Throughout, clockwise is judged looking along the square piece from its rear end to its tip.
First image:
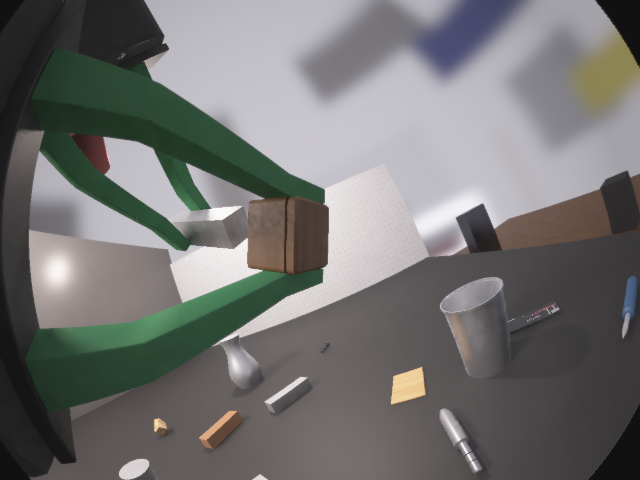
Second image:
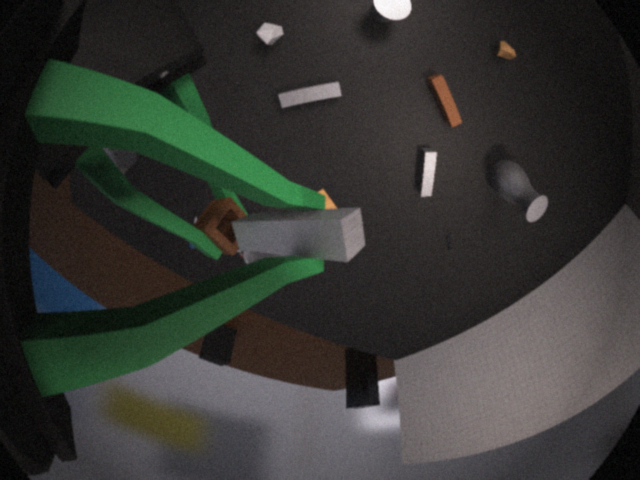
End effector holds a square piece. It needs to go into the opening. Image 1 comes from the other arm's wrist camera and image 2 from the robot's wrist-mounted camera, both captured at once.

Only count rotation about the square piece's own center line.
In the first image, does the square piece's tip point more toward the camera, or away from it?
Toward
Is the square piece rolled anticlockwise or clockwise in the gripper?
Anticlockwise
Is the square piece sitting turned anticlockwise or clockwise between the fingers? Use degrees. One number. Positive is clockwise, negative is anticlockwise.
-21
